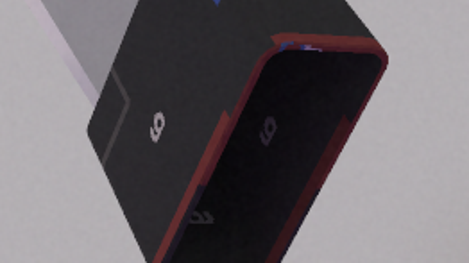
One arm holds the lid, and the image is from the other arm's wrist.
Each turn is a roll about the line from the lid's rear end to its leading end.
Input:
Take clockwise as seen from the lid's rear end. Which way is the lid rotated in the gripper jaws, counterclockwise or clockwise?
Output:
Counterclockwise

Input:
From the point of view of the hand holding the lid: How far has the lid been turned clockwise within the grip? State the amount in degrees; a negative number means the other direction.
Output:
-19

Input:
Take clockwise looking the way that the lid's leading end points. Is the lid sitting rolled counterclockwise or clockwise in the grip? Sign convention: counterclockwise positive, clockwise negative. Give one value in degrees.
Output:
19
